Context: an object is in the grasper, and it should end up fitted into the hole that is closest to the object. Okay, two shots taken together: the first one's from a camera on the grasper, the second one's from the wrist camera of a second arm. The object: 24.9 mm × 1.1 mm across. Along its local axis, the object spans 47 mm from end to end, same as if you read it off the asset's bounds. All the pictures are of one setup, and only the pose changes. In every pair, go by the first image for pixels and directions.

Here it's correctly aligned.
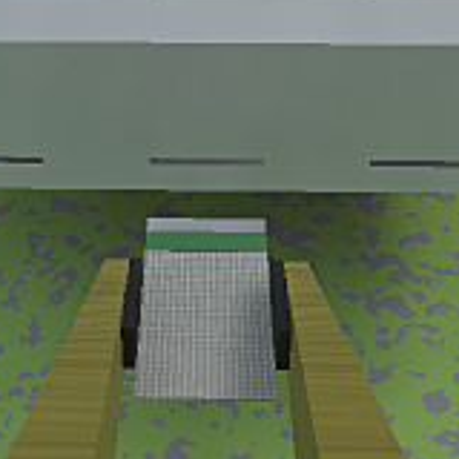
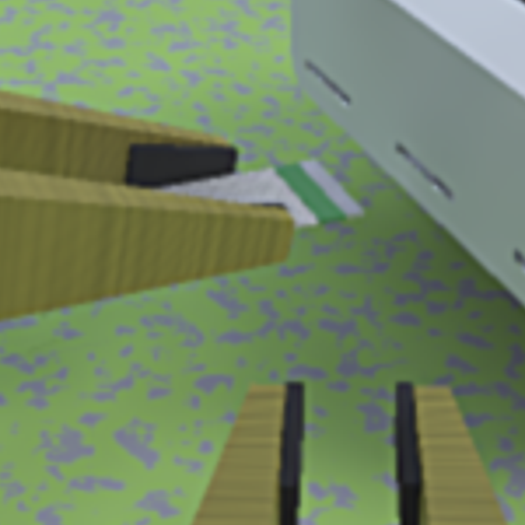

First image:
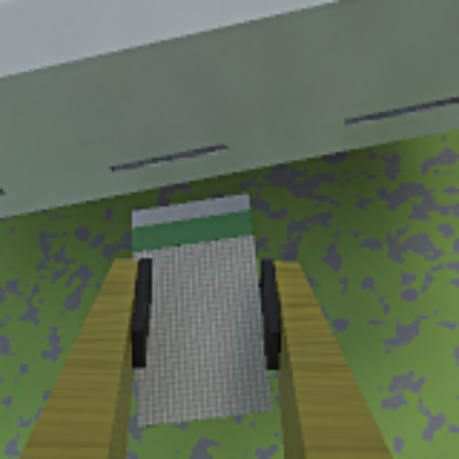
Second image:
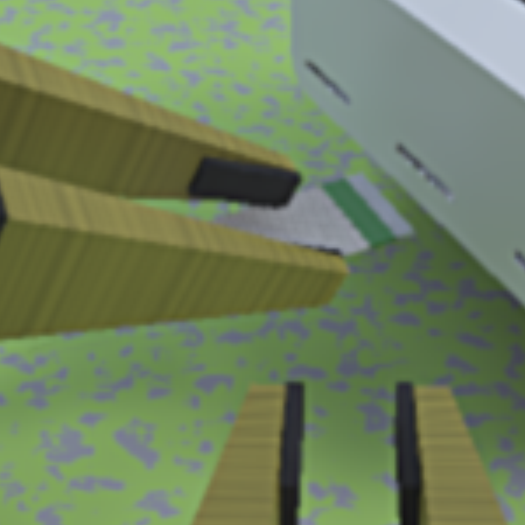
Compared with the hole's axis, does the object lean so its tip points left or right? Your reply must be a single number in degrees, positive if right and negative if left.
-2

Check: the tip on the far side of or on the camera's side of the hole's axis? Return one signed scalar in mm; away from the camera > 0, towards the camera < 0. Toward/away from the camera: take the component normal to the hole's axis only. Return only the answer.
3

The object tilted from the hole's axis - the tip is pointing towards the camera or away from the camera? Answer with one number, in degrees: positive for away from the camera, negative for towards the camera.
-7

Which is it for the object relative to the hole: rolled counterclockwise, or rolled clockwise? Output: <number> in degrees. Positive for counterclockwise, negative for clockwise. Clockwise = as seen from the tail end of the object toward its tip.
-4

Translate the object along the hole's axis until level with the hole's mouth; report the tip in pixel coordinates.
(188,167)

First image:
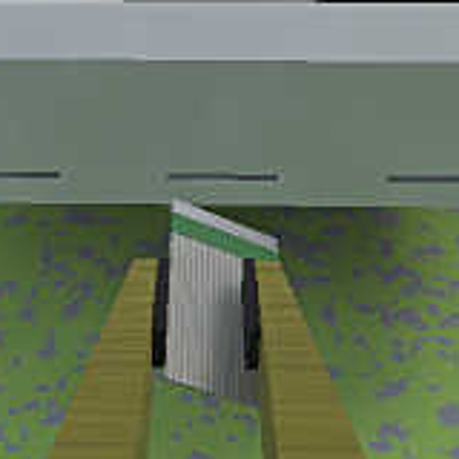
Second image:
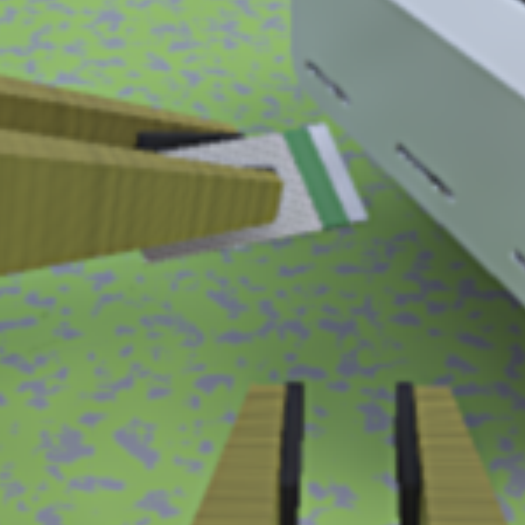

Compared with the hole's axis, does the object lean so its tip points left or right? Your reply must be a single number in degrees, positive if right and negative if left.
0

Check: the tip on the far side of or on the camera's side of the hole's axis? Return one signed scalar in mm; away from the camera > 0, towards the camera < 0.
-3

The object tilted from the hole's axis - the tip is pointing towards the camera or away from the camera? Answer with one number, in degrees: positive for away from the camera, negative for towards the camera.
0

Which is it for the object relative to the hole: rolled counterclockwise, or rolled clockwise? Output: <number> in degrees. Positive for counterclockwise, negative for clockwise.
-27

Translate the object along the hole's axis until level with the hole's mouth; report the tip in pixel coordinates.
(224,166)

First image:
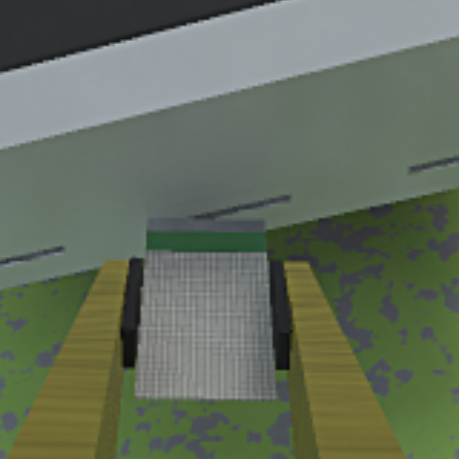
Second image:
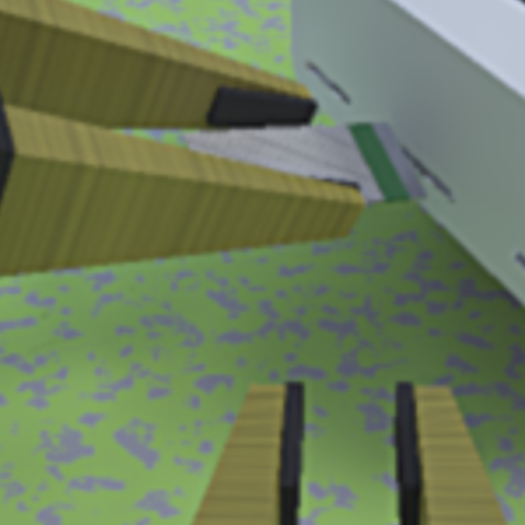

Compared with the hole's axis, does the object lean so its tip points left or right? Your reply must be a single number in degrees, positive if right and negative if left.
4

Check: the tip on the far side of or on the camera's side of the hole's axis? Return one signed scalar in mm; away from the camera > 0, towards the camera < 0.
1

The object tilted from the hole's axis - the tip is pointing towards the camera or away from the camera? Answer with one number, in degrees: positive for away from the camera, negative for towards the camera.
5

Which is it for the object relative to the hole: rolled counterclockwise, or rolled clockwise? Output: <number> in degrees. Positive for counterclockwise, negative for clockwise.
-15

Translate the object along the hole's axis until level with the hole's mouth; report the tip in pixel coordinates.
(205,216)

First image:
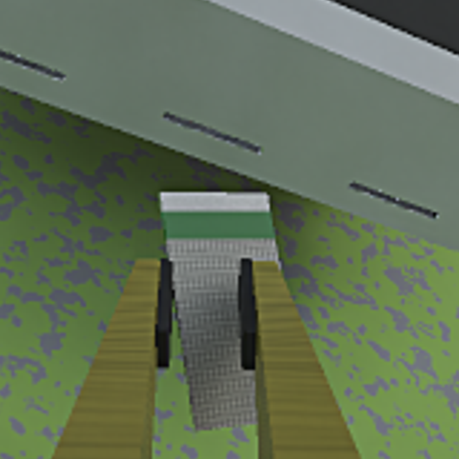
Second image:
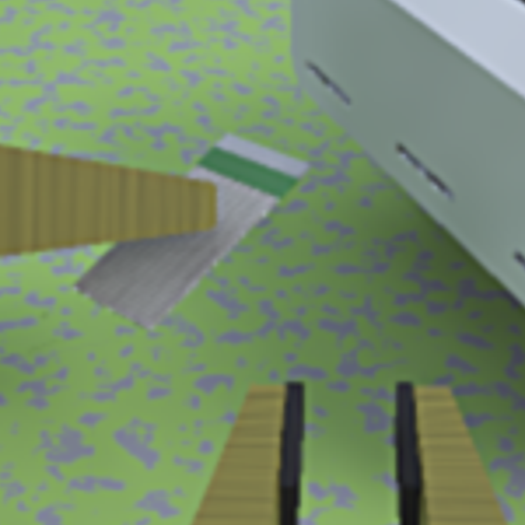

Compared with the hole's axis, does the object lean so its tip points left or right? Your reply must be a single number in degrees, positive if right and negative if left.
-9

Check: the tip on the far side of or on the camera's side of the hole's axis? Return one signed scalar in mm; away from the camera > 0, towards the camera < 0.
-10

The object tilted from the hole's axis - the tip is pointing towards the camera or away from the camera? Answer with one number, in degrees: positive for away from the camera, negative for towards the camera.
-31

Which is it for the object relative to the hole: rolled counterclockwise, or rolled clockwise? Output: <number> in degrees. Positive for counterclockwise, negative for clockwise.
0

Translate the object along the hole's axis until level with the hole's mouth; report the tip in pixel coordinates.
(213,99)
